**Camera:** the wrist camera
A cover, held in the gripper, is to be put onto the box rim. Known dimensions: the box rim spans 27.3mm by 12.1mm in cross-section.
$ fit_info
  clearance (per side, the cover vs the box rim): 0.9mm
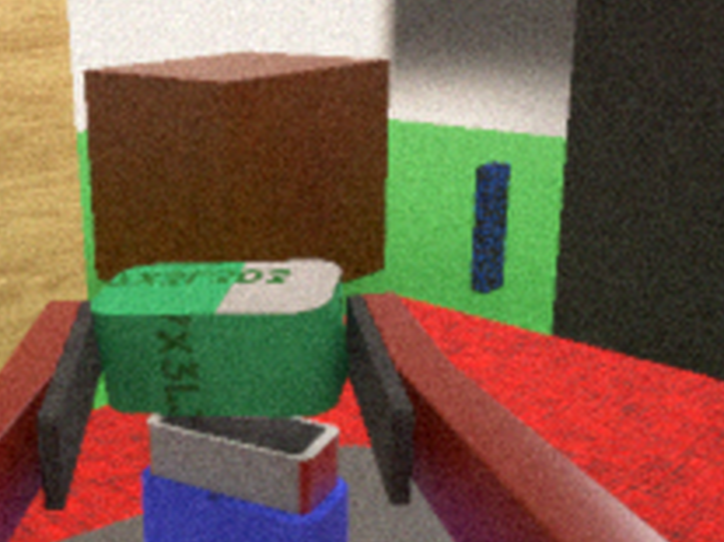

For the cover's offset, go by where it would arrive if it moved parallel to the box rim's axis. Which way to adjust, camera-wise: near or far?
Far.
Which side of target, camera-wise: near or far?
Near.
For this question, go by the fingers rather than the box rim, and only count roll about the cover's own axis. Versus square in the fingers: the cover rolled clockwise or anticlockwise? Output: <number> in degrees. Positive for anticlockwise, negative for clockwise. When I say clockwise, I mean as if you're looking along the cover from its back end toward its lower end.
-15.1
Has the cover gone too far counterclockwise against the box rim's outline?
Yes
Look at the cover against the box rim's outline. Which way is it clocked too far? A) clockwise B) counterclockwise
B
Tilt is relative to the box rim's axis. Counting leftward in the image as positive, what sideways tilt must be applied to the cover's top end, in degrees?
-5.6°
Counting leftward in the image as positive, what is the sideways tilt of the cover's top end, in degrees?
5.6°
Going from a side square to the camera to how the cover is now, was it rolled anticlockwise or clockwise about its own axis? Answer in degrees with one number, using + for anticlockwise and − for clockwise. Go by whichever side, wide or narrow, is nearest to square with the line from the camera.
-17.7
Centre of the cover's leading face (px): (228, 385)
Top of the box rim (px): (241, 424)
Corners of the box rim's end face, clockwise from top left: (142, 421), (184, 392), (342, 427), (307, 461)
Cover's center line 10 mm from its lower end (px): (220, 323)
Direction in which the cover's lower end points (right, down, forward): [0.14, 0.93, 0.34]
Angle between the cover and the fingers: 86.8°
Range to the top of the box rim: 15.2 cm
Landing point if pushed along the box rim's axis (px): (229, 430)
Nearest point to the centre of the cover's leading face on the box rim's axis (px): (240, 380)
